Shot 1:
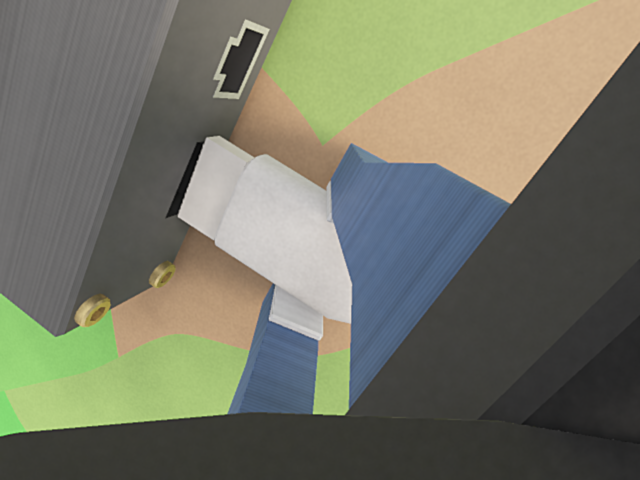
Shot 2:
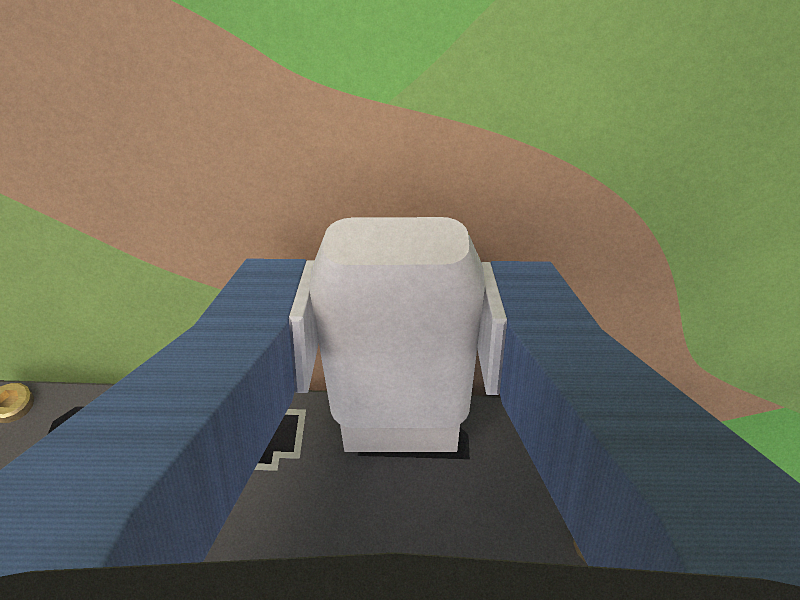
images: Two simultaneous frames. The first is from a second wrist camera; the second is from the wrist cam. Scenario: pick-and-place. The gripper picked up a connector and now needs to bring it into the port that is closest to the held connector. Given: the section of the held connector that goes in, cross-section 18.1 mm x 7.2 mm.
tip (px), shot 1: [201, 175]
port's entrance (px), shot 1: [191, 179]
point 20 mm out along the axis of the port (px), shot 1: [268, 234]
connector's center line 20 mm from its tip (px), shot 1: [282, 227]
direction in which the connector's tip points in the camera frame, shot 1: [-0.84, -0.53, 0.11]
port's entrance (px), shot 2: [413, 437]
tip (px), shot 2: [400, 432]
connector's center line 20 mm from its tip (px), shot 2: [399, 360]
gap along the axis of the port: 1.8 mm
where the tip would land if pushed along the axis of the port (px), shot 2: [400, 438]
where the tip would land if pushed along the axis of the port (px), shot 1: [194, 170]

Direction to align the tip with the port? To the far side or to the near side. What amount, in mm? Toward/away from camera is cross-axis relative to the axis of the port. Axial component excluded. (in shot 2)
0.4 mm to the far side

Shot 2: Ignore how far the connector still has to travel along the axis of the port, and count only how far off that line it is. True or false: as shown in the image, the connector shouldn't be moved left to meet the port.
True

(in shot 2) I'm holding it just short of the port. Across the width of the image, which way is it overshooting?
To the left.

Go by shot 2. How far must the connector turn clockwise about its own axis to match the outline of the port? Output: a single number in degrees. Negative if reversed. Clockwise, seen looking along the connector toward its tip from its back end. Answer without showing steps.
1

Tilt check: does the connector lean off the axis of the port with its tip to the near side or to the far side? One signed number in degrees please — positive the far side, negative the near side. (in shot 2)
-1

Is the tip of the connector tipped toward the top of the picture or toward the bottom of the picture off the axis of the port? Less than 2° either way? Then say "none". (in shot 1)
down
